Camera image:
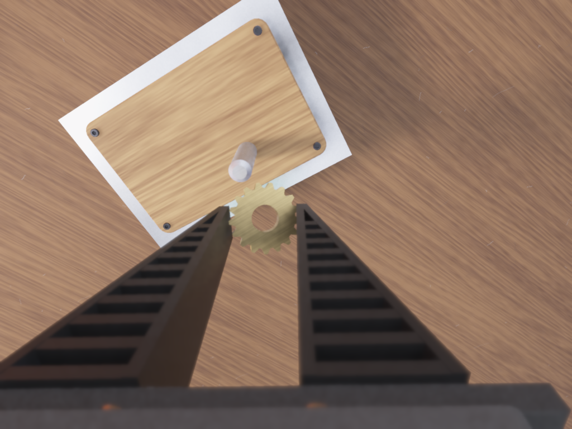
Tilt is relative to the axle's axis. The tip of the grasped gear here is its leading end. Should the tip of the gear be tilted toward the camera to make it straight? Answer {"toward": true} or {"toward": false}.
{"toward": true}
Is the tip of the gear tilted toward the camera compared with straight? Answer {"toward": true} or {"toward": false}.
{"toward": false}
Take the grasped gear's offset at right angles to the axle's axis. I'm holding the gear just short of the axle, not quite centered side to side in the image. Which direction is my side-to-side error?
Rightward.
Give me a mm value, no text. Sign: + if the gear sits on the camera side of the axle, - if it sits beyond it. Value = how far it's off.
-15.3
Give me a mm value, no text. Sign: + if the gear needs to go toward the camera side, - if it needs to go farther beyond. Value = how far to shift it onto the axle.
15.3
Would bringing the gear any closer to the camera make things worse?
No
